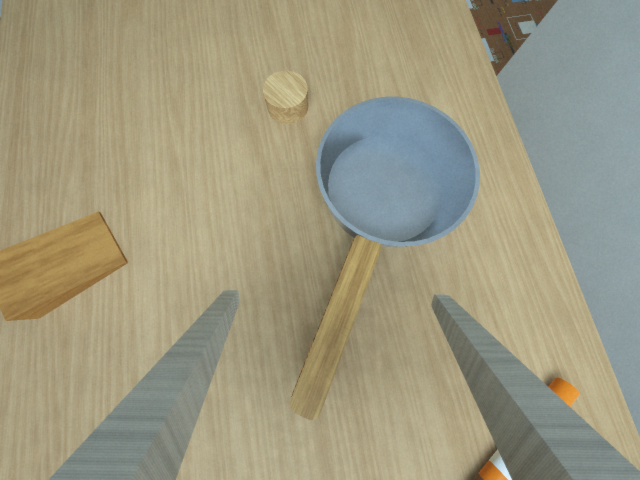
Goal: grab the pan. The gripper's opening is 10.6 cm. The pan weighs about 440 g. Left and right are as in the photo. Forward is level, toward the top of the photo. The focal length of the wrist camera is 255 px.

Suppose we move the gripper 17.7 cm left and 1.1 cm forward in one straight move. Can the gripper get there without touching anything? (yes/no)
yes

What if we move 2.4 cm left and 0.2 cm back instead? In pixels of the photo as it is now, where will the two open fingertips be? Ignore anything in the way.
(195, 298) and (389, 302)

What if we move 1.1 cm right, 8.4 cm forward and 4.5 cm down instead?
(277, 187) and (411, 190)

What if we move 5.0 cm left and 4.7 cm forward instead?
(158, 213) and (339, 217)

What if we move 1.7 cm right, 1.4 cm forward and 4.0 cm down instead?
(280, 275) and (429, 278)
